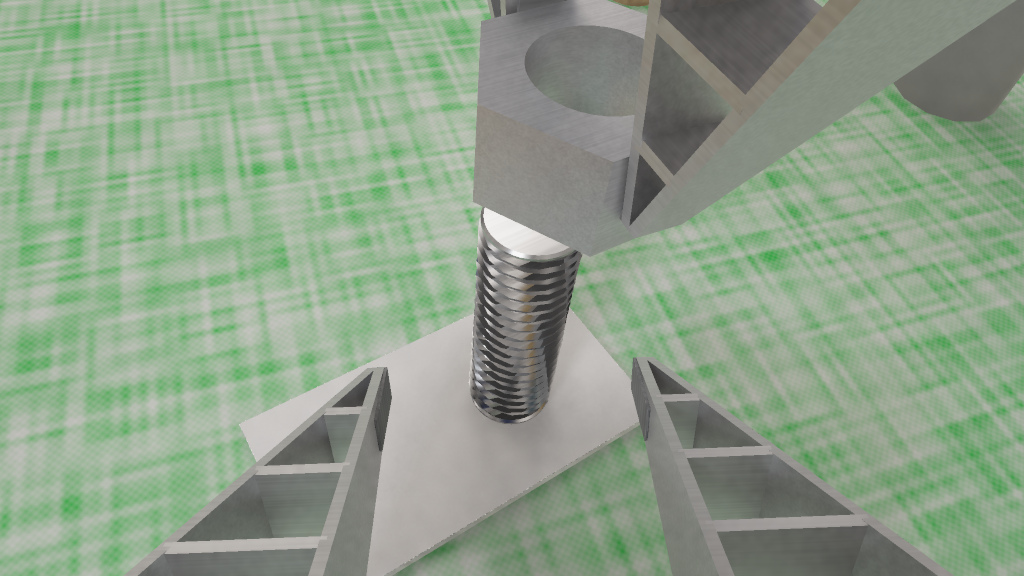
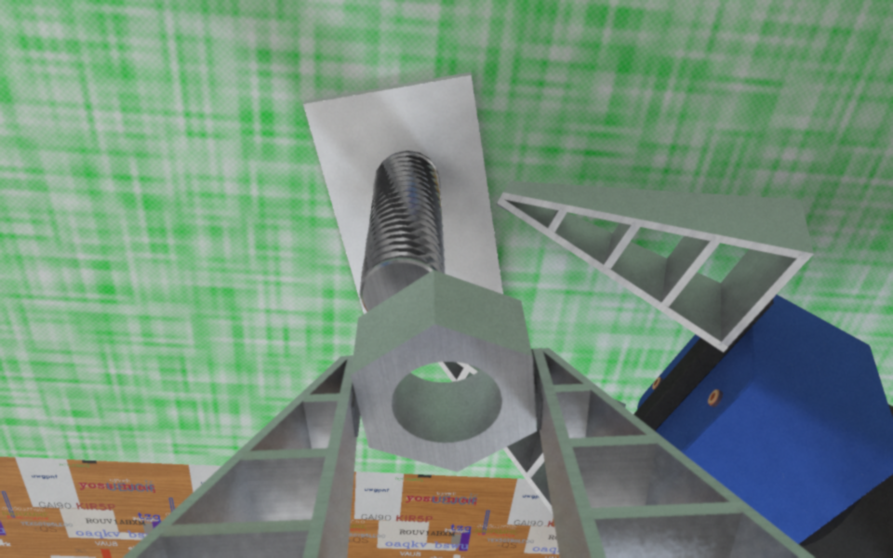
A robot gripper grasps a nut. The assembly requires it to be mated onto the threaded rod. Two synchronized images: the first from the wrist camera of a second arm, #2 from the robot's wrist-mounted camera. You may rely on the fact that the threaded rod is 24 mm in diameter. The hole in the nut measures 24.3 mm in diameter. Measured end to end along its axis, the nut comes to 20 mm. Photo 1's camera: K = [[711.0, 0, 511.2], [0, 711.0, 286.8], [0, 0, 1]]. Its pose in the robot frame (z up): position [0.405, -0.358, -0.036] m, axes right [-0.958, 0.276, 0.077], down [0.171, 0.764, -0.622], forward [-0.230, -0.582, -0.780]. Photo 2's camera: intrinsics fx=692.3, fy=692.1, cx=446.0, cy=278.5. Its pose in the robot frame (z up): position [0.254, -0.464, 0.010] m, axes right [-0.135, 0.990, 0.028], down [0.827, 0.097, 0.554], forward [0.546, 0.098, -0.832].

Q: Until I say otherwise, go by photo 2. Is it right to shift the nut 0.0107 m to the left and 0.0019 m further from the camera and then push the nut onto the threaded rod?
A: Yes. It's already straight, so go ahead.
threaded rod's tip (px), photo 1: [534, 216]
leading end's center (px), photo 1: [580, 165]
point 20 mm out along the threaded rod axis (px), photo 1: [544, 144]
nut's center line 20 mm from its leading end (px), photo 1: [600, 70]
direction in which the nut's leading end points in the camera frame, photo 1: [-0.08, 0.62, 0.78]
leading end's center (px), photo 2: [444, 345]
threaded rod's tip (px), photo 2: [402, 296]
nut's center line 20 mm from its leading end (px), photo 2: [446, 402]
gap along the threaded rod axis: 0.0233 m
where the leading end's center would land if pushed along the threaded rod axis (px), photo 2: [442, 290]
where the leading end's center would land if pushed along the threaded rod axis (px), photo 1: [563, 250]

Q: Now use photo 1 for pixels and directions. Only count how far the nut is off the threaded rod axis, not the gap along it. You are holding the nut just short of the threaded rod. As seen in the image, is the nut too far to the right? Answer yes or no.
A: Yes

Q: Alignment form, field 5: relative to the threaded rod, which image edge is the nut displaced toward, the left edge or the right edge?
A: Right edge
